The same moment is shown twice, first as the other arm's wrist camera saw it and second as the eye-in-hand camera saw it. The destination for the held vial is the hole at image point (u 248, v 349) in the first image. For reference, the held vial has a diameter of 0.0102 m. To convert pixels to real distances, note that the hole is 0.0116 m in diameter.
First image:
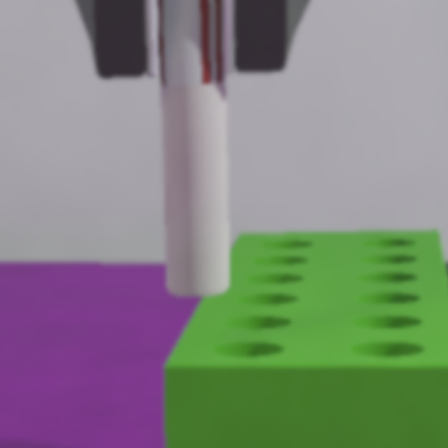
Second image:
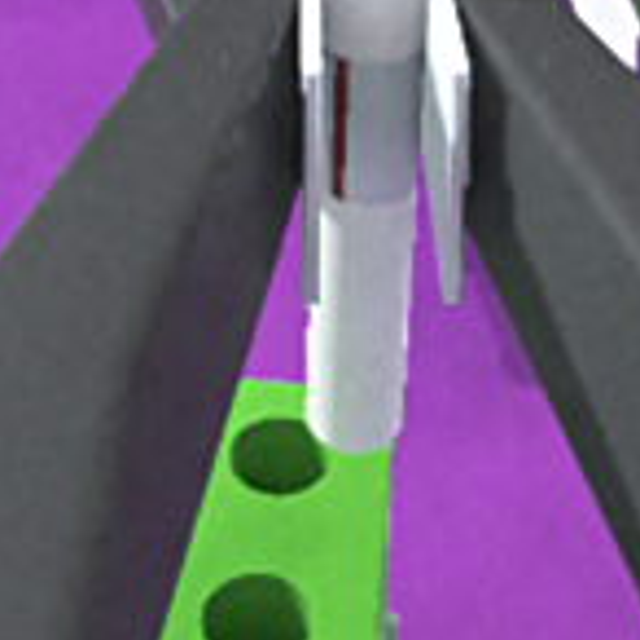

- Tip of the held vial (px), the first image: x=198, y=290
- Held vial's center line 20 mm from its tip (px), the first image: x=195, y=166
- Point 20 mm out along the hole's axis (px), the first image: x=249, y=225
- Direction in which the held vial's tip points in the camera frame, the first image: [0.07, 0.93, 0.36]
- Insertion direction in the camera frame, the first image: [0.05, 0.94, 0.33]
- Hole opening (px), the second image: x=279, y=455
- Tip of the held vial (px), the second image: x=354, y=422
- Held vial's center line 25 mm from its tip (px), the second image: x=363, y=237
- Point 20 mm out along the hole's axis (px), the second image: x=279, y=320
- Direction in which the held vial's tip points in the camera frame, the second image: [-0.02, 0.88, 0.47]
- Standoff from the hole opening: 9.1 mm
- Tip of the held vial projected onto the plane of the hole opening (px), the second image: x=352, y=482
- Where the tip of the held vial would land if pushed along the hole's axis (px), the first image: x=198, y=345

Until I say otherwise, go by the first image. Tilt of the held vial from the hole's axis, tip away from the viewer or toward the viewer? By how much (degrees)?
2° away

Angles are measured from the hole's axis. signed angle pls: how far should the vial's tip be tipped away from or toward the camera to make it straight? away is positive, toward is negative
-2°

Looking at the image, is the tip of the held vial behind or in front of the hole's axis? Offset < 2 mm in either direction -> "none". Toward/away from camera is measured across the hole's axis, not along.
Behind

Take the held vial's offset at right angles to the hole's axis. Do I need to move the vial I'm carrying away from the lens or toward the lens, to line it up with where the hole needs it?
I need to move it toward the lens.

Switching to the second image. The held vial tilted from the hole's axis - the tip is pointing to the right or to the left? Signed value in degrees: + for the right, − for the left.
-1

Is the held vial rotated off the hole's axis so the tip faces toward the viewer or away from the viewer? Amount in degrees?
2° toward

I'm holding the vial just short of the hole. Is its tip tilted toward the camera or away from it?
Toward the camera.
